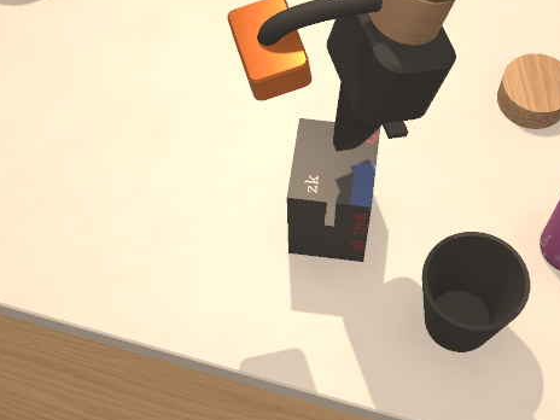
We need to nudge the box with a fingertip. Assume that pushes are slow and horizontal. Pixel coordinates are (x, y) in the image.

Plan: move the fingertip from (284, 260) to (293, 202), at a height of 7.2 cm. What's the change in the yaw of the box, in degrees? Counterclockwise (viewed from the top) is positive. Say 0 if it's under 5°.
-20
